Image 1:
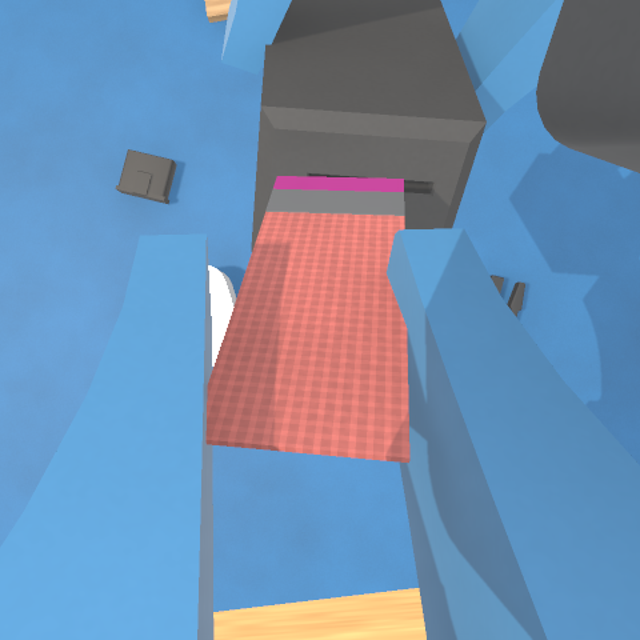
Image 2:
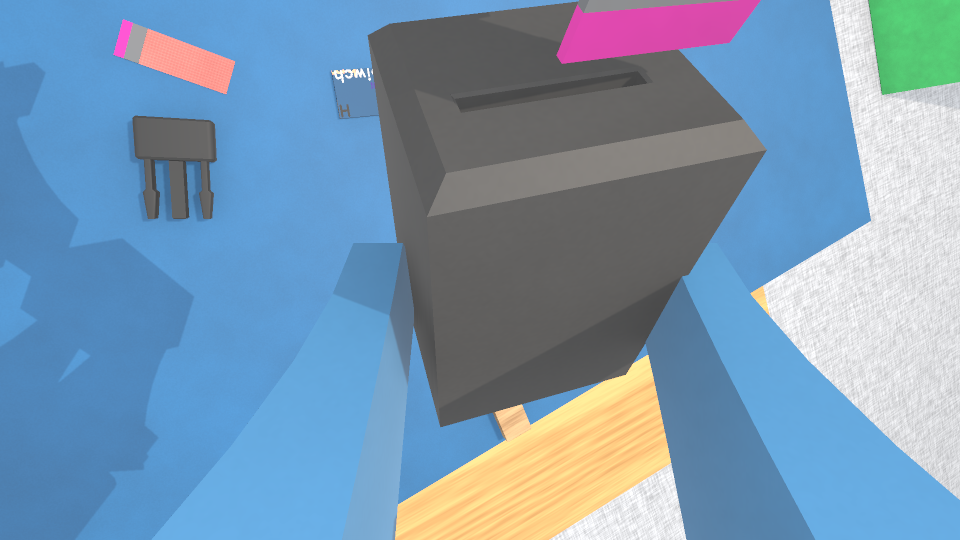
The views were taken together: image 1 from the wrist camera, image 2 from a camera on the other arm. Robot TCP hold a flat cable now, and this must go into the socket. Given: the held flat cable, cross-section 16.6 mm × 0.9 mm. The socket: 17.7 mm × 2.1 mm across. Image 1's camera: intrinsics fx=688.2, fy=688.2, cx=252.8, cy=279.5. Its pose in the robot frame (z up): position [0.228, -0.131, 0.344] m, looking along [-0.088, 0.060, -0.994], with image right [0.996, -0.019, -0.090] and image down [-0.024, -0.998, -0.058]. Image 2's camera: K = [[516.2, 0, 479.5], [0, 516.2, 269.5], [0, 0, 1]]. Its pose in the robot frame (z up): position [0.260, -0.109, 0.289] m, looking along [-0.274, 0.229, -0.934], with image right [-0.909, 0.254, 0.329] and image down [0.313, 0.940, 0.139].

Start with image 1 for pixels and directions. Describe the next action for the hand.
Swing the flat cable's rear end 5.2° right and 11.1° away from the camera, pivoting on its tip. Turn it 7.2° clockwise, as seen from its rear end. Shift the flat cable 4.1 mm right and 5.4 mm away from the camera. Then guide it straight in.
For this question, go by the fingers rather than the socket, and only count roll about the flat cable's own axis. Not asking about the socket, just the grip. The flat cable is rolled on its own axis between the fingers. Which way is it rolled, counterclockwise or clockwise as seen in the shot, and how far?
Counterclockwise, 3.0°
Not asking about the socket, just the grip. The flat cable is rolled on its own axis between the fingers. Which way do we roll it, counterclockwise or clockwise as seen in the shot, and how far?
Clockwise, 3.0°
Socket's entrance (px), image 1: [370, 185]
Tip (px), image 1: [339, 180]
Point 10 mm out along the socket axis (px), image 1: [376, 229]
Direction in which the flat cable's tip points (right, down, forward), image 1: [0.17, -0.54, 0.82]
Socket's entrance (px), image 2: [554, 88]
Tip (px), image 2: [649, 48]
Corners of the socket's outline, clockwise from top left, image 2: [454, 95], [638, 68], [649, 81], [461, 110]
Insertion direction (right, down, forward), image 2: [-0.04, 0.59, 0.81]
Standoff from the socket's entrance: 5.5 mm
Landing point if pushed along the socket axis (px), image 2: [629, 108]
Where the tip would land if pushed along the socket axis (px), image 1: [337, 156]
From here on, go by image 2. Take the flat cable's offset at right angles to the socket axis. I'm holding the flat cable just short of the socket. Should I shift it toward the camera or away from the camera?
I should shift it away from the camera.
